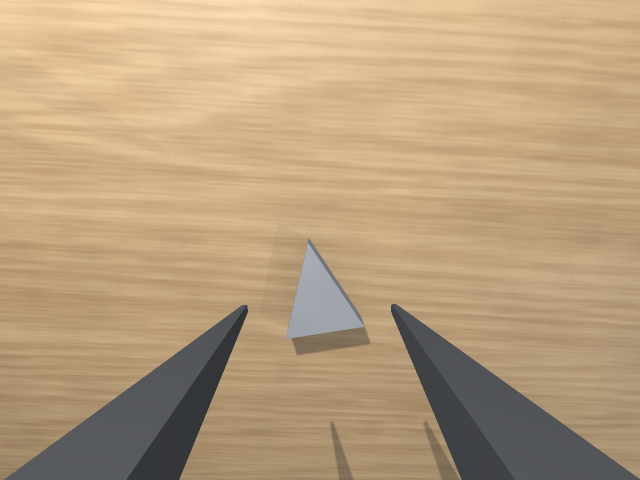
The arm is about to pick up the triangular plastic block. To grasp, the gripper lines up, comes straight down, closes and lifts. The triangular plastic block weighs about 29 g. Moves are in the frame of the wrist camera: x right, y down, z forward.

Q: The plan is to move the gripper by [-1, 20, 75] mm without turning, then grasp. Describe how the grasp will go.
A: The fingers miss it, and close on air.
